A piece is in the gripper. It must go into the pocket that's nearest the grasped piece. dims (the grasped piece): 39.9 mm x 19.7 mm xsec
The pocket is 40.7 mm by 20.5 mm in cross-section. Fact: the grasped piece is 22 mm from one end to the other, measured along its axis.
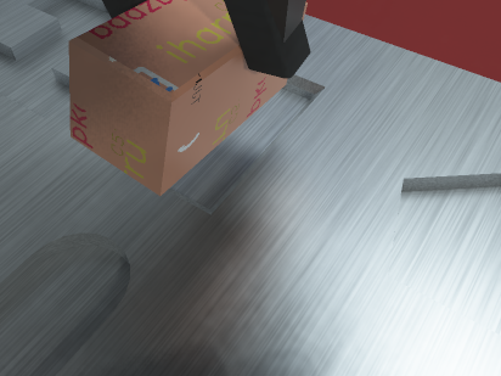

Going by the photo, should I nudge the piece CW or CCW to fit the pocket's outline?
Nudge it 2° CW.
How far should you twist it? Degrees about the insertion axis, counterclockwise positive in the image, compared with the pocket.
-2
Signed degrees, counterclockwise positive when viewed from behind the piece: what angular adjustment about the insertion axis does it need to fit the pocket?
-2
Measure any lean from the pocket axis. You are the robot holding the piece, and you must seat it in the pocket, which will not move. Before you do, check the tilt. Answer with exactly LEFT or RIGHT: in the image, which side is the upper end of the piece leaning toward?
RIGHT
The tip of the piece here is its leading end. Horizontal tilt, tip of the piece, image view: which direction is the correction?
Right
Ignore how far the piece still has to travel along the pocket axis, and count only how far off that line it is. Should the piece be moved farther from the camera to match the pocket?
Yes
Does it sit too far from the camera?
No.
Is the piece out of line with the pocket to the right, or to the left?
left
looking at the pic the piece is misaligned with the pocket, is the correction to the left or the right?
to the right
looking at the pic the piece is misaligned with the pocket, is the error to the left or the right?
to the left
